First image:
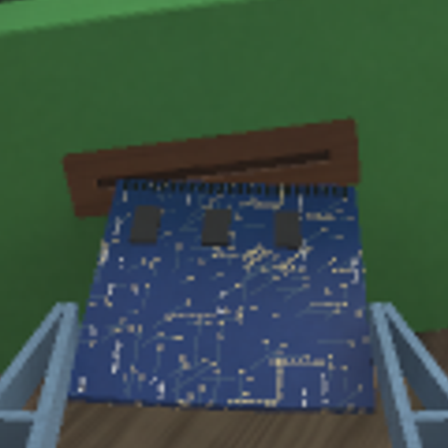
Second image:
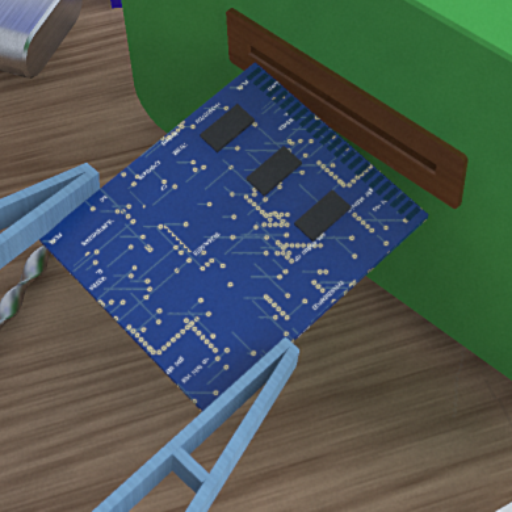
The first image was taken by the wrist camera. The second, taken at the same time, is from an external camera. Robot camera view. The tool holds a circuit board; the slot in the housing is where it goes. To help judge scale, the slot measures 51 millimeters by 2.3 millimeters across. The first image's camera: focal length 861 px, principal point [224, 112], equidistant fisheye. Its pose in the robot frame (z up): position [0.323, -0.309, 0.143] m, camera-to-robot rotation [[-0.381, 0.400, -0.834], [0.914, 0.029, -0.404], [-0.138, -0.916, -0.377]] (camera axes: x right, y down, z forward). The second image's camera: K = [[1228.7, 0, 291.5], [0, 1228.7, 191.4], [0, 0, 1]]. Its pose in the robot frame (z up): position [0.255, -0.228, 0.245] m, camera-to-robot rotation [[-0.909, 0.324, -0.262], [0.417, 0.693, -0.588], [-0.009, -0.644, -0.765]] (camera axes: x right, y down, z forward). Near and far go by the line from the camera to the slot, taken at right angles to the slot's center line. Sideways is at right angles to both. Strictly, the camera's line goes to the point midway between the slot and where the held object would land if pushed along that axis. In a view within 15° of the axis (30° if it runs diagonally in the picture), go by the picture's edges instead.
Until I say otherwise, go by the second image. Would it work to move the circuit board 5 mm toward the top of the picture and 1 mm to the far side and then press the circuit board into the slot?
No. Tilt the circuit board's tail end 11.3° to the near side, pivoting on its leading end. Twist it 7.9° counterclockwise, as seen from its tail end. Then make that move, and slide it straight in.
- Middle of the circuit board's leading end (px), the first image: [236, 185]
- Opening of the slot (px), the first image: [211, 171]
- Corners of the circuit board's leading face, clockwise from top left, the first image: [121, 178], [352, 185], [351, 191], [121, 184]
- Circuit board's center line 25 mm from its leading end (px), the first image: [230, 266]
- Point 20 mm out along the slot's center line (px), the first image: [210, 216]
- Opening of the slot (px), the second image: [337, 106]
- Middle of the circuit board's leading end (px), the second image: [339, 137]
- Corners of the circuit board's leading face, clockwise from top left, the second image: [257, 63], [427, 212], [426, 216], [257, 67]
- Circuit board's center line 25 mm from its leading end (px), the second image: [249, 214]
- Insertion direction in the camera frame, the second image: [0.68, -0.57, 0.47]
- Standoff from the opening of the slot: 5 mm
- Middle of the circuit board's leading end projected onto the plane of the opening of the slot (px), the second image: [355, 123]
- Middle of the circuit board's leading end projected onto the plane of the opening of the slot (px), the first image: [235, 174]

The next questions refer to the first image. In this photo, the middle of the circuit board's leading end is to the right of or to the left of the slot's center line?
Right
